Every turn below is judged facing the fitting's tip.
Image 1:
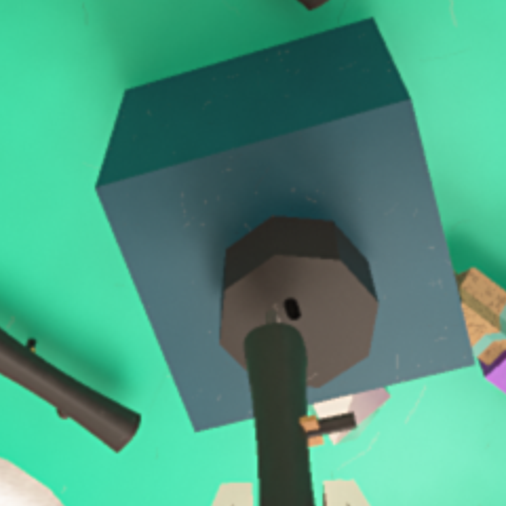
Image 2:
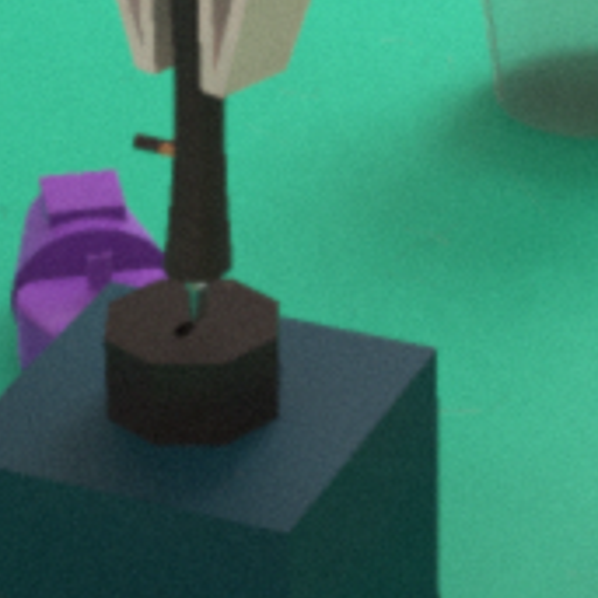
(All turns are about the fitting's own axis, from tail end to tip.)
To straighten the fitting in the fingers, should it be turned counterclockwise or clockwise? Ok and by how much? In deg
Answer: Counterclockwise, 14°
